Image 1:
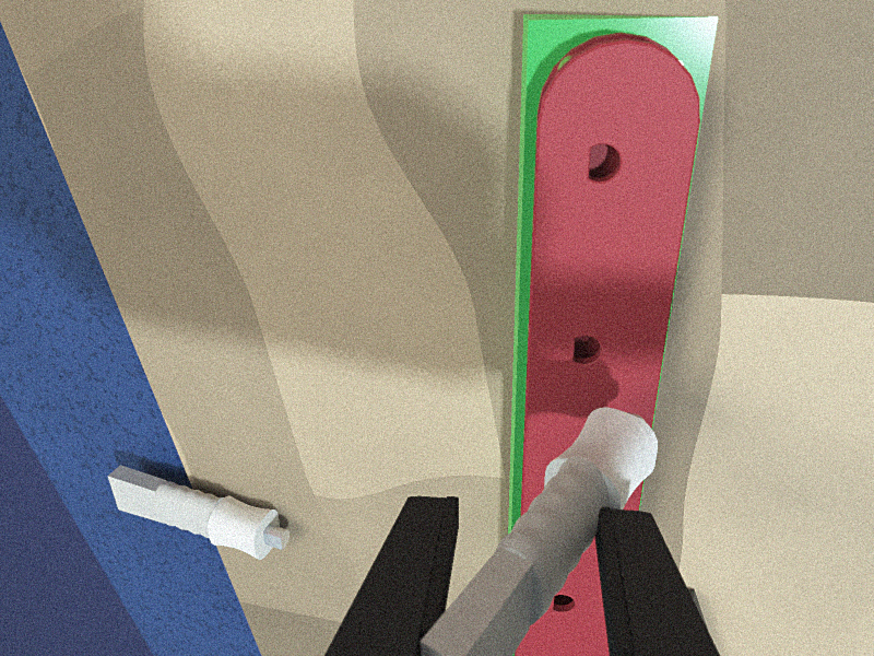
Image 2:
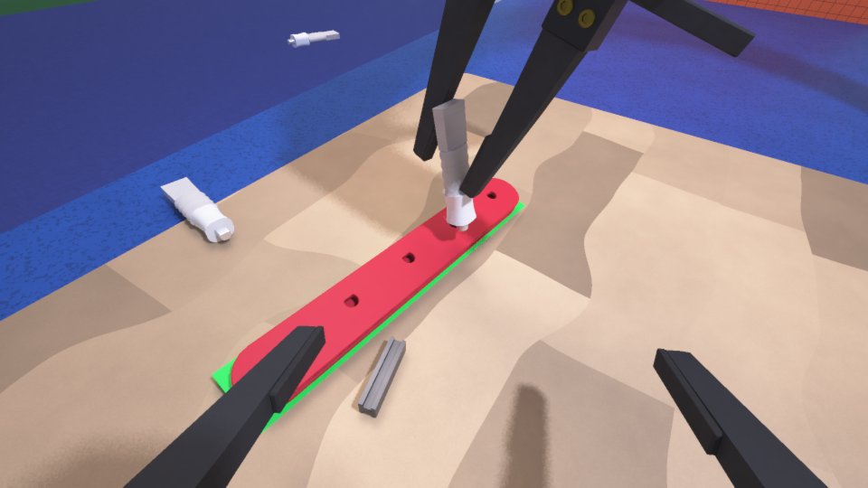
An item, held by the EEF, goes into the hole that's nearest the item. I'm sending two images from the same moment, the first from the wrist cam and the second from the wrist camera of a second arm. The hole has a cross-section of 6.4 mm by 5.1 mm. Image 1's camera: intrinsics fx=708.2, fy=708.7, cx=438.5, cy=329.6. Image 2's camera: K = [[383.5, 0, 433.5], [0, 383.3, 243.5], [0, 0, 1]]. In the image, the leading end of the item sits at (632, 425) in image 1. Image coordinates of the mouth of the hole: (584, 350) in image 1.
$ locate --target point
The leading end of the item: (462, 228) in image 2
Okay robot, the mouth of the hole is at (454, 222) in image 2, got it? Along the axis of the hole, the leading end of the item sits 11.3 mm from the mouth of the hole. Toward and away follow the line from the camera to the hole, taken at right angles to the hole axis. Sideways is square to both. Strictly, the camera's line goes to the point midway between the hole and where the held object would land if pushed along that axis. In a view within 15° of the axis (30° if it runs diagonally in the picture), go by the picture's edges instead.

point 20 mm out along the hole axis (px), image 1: (592, 413)
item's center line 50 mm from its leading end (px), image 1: (493, 618)
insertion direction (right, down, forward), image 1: [0.11, -0.51, 0.85]
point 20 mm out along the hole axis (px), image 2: (465, 198)
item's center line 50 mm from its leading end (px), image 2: (451, 132)
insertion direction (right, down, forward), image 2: [-0.25, 0.58, 0.77]
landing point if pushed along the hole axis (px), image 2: (455, 241)
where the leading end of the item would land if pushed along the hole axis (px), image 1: (625, 390)
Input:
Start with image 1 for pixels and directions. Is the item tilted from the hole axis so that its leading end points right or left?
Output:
right
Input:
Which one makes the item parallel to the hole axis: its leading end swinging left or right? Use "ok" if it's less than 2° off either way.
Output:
left
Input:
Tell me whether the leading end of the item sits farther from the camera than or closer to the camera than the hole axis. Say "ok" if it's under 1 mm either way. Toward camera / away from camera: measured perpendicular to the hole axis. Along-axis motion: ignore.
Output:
farther
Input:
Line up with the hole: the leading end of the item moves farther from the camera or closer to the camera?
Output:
closer
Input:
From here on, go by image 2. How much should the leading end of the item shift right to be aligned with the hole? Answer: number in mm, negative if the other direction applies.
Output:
-5
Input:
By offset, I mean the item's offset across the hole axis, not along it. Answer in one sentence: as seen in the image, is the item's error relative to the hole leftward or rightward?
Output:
Its error is rightward.
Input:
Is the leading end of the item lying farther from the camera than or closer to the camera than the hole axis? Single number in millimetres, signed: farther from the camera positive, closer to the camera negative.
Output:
-12
